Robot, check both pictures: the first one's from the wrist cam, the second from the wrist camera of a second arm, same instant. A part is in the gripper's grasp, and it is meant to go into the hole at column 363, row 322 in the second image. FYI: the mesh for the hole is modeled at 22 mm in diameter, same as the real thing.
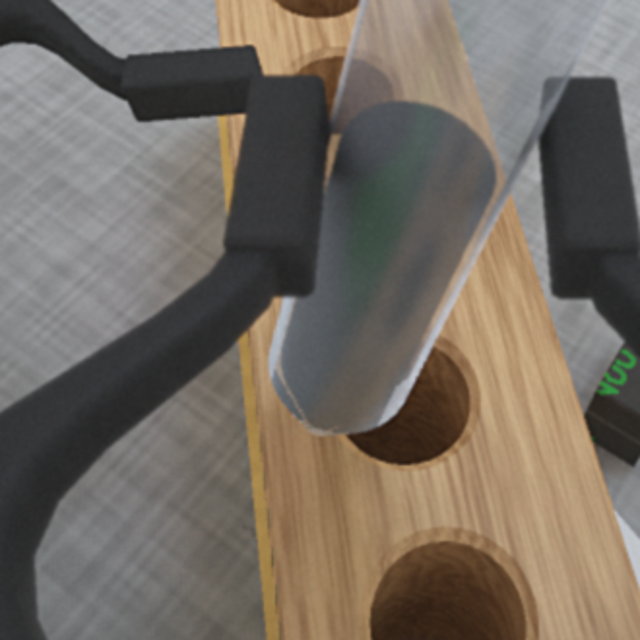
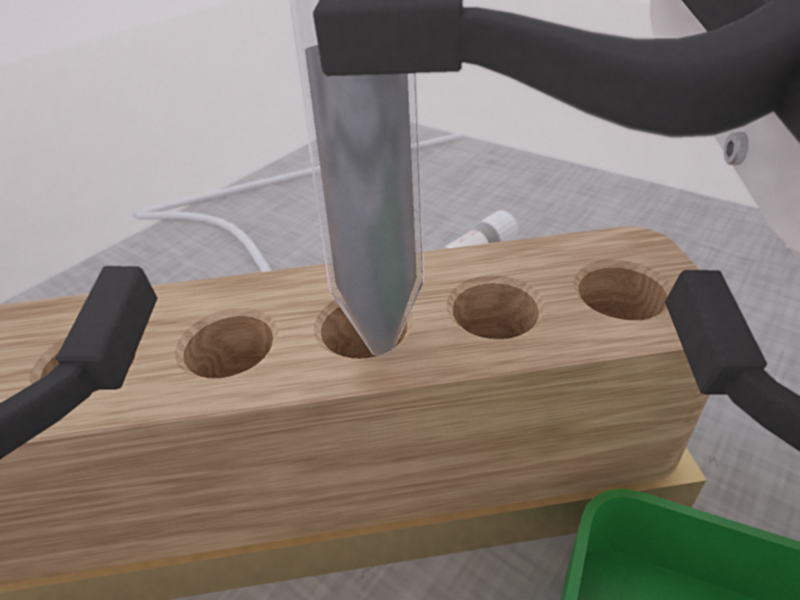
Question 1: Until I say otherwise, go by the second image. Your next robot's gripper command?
Tilt the part's top 9° to the near side, pivoting on its leading end. Shift the part 3.6 mm left and 13.9 mm to the far side. Then push it straight in.
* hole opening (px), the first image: [403, 394]
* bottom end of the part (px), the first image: [320, 420]
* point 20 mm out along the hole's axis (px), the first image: [413, 331]
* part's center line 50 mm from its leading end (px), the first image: [390, 234]
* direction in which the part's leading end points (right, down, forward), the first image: [-0.24, 0.64, 0.73]
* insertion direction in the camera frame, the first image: [-0.09, 0.65, 0.75]
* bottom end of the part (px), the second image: [382, 350]
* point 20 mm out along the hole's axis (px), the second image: [354, 257]
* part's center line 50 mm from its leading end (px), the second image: [362, 127]
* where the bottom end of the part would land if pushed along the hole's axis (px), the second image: [383, 360]
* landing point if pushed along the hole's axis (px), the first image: [320, 429]
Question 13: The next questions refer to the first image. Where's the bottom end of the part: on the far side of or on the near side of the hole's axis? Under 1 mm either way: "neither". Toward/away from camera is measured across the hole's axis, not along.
near side
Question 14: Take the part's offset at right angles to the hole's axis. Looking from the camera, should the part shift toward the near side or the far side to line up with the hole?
Far side
